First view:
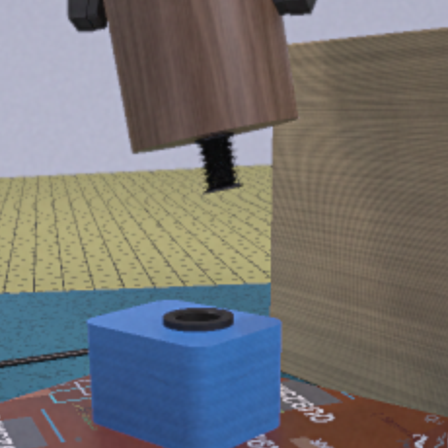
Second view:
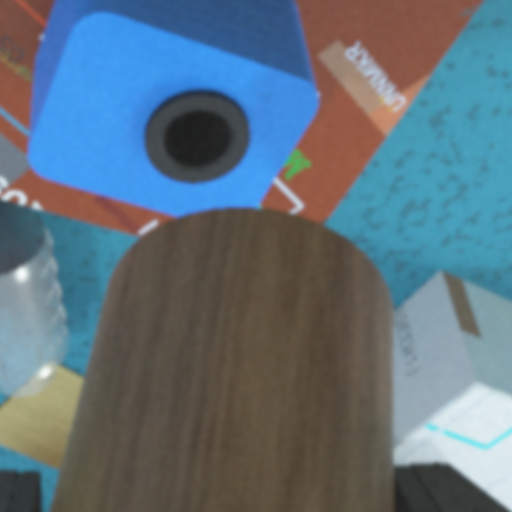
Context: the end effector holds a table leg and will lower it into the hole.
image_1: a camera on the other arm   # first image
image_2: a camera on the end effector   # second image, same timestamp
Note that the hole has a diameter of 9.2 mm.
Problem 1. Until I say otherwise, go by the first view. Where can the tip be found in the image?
(223, 190)
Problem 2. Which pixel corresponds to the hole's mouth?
(198, 315)
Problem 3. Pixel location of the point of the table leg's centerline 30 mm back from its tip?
(195, 25)
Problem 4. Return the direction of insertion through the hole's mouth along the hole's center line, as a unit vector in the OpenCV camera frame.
[0.04, 0.94, 0.34]
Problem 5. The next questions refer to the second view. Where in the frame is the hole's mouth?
(197, 141)
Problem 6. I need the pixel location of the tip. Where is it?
(253, 260)
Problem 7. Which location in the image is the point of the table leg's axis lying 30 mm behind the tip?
(227, 464)
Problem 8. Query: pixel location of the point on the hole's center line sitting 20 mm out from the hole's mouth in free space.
(207, 243)
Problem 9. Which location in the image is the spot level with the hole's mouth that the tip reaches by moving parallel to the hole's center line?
(235, 132)
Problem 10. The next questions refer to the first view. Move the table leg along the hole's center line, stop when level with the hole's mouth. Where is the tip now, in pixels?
(224, 315)
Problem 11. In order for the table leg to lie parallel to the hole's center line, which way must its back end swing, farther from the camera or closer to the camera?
Closer
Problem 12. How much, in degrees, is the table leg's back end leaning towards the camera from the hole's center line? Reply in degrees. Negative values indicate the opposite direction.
-5
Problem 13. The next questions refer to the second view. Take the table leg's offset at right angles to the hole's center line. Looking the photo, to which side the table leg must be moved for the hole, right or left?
Left
